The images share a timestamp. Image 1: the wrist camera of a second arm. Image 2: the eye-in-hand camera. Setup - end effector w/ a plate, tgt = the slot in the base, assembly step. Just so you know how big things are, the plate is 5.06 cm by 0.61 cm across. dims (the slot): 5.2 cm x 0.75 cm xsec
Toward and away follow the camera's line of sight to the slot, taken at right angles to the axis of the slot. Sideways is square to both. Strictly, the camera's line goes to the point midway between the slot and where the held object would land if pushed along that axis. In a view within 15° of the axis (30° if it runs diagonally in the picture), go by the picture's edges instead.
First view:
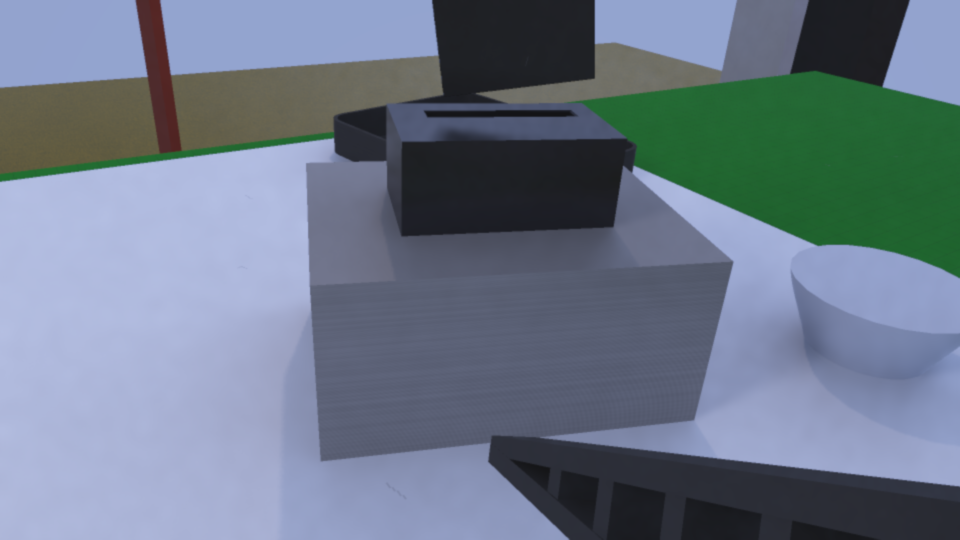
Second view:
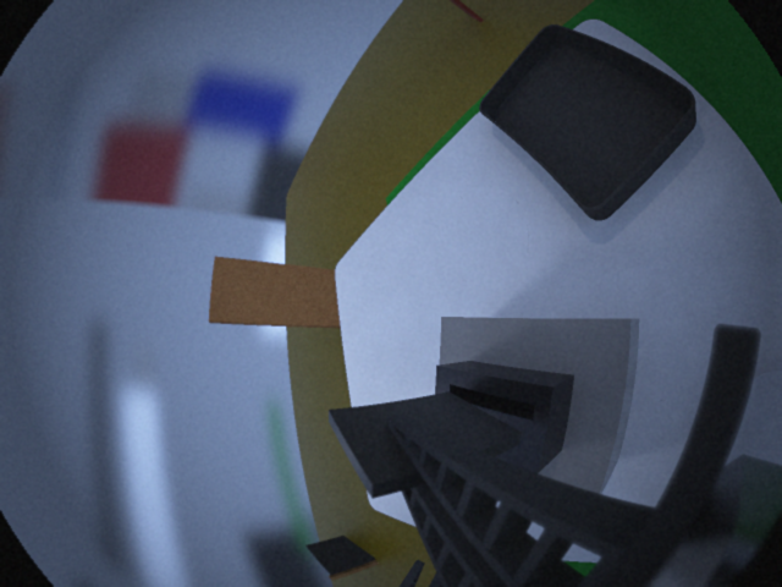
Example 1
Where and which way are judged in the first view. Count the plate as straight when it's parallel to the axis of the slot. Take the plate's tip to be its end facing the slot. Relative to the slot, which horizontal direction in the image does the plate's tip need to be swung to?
Left
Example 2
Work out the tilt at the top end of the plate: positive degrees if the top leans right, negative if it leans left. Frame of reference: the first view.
-8°
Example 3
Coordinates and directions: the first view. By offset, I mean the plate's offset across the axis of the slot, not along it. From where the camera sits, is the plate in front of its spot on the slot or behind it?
in front
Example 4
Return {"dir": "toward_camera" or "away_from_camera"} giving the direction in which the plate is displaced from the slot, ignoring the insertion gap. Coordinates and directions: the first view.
{"dir": "toward_camera"}
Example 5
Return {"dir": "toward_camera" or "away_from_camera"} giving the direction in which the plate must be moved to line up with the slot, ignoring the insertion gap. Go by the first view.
{"dir": "away_from_camera"}
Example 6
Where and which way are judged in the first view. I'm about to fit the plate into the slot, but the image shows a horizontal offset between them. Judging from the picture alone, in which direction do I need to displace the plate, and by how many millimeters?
Left, 4.8 mm.
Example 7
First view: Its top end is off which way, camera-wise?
Toward the camera.
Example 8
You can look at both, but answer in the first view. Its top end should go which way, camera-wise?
Away from the camera.
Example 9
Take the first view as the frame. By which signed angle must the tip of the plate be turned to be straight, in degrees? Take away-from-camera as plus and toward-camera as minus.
-5°
